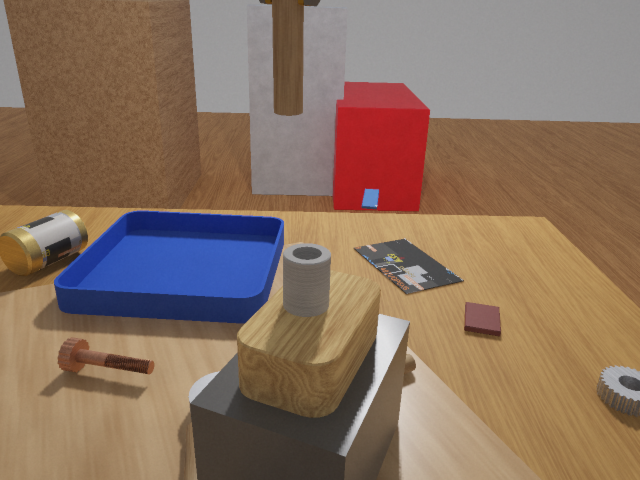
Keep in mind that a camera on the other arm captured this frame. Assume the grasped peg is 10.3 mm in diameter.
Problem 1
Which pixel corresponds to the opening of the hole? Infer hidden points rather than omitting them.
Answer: (307, 253)

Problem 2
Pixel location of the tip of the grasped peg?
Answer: (288, 111)

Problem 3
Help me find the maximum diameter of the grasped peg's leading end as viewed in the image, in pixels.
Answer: 29

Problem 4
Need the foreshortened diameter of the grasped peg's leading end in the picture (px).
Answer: 7

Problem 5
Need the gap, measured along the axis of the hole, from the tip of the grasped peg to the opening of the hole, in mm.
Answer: 54.2

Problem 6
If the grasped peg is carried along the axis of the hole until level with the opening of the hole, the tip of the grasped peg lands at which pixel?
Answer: (288, 249)

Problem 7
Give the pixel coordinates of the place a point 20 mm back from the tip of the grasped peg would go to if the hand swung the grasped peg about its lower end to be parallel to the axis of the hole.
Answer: (288, 52)

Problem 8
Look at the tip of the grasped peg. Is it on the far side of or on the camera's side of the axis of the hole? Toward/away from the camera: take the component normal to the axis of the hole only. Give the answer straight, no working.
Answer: Far side

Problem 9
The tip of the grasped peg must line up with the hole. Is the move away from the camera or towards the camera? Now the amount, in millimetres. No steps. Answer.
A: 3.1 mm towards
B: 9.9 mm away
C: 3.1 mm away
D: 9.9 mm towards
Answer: A
